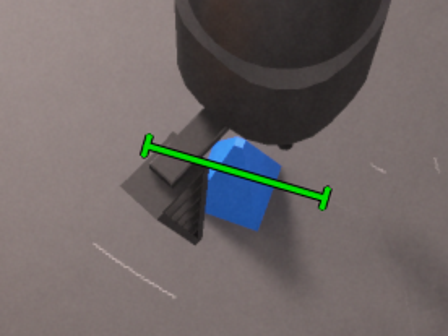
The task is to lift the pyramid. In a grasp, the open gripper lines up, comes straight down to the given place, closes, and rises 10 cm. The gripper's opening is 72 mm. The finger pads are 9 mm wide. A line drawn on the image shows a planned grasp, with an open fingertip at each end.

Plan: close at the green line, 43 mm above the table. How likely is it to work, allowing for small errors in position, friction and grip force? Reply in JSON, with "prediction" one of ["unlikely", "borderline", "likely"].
{"prediction": "likely"}
